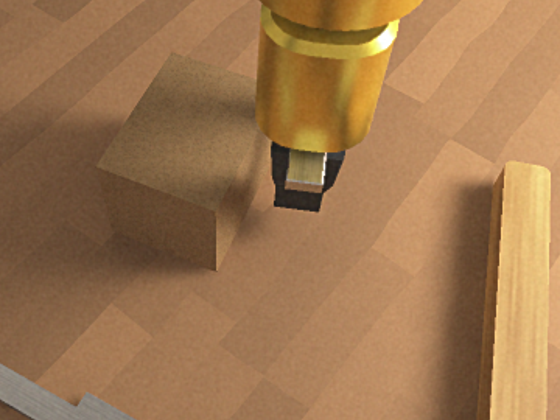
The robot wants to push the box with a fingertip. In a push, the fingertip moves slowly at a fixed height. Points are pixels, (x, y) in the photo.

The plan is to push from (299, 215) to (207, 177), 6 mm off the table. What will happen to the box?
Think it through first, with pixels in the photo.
In the photo, it goes mostly left.
The center of mass is at (194, 161). Projected to the push's height, it's at (195, 186).
The push's line passes above the center of mass.
Pushing left, above the center of mass, turns it counterclockwise.
Answer: It slides, and turns counterclockwise by about 15° (seen from above).
